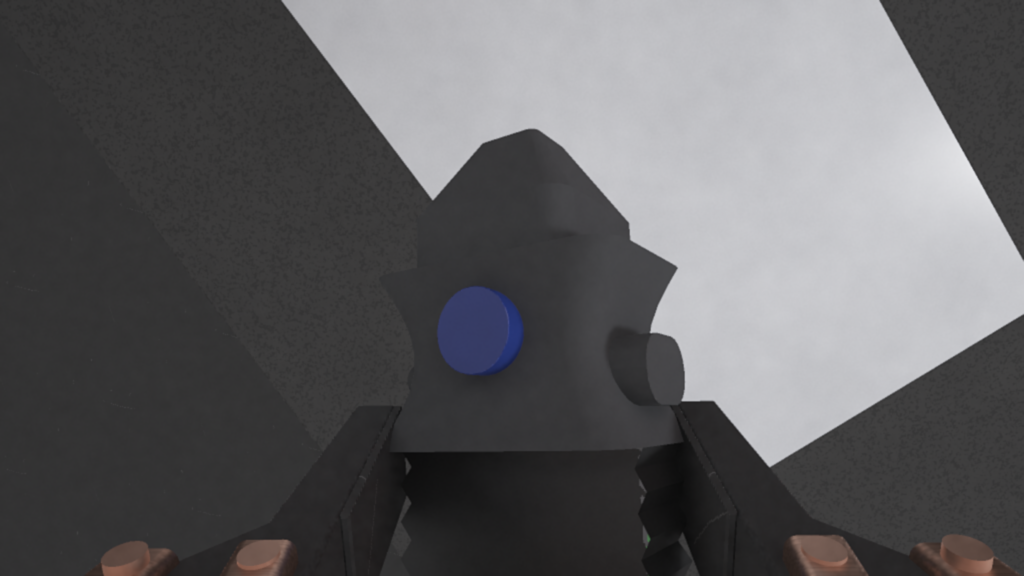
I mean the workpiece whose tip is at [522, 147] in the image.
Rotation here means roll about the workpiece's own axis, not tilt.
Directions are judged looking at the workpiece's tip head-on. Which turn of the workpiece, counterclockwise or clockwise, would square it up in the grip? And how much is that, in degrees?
31 degrees counterclockwise
